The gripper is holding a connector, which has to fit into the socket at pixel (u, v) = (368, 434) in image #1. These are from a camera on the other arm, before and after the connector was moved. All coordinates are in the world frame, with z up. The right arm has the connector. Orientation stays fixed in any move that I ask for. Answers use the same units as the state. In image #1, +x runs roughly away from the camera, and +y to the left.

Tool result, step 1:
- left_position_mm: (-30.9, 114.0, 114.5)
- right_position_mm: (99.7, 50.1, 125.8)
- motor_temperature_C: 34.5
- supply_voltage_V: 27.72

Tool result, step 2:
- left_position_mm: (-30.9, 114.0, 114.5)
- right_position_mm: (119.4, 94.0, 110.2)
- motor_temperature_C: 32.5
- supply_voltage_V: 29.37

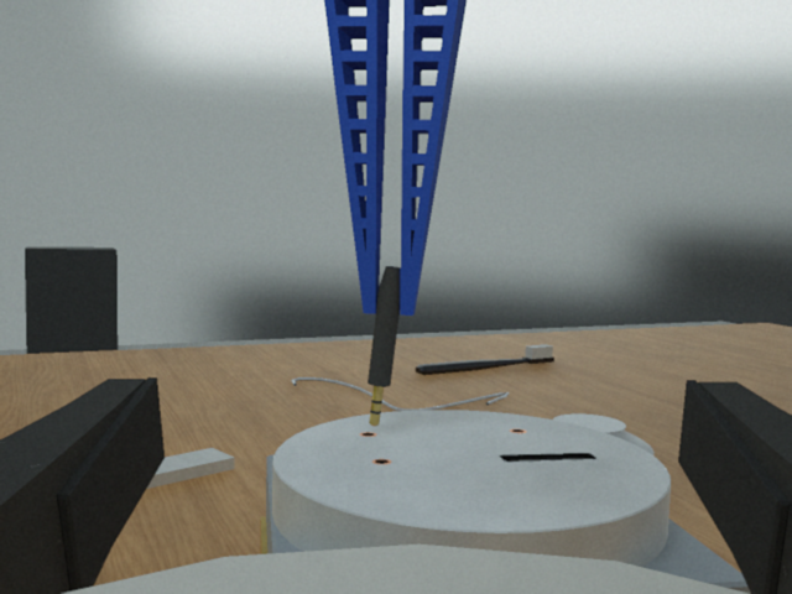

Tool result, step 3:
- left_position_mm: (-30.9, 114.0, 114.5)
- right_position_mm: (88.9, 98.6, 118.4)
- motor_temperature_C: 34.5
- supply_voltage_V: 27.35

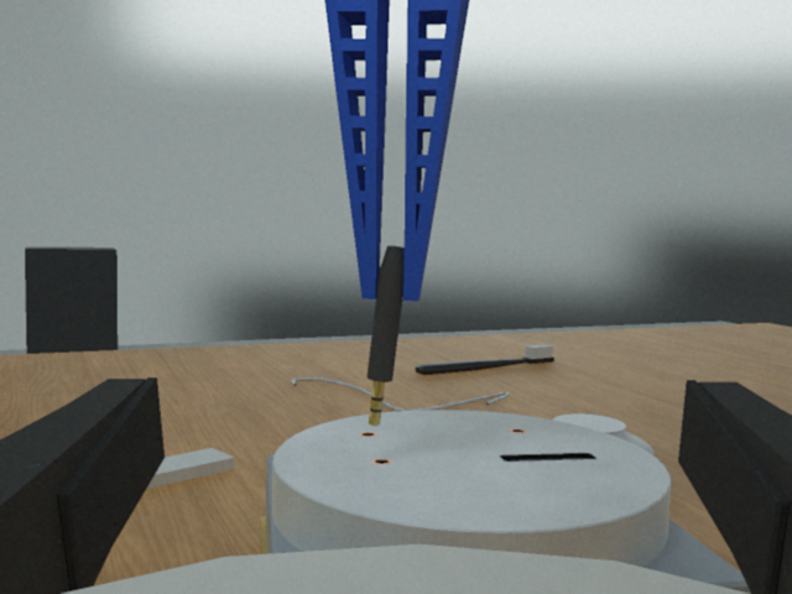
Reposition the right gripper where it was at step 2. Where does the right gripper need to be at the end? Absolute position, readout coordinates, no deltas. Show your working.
Now at (88.9, 98.6, 118.4)
Move by (30.5, -4.6, -8.2)
x: 88.9 + 30.5 = 119.4
y: 98.6 - 4.6 = 94.0
z: 118.4 - 8.2 = 110.2
Answer: (119.4, 94.0, 110.2)
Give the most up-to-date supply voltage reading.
27.35 V
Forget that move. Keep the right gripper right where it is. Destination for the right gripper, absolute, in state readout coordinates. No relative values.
(88.9, 98.6, 118.4)
